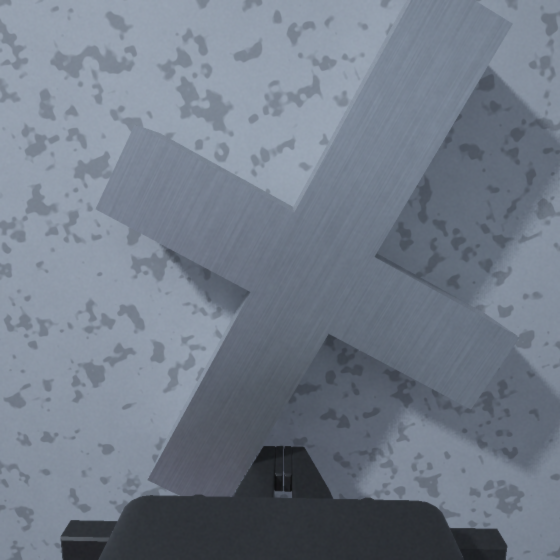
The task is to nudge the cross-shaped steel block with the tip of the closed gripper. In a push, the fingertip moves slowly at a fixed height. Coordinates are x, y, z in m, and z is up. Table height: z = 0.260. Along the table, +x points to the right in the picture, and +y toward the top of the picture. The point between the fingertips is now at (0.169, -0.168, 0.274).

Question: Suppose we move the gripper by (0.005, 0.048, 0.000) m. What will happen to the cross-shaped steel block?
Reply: It slides, and turns clockwise by about 10° (seen from above).
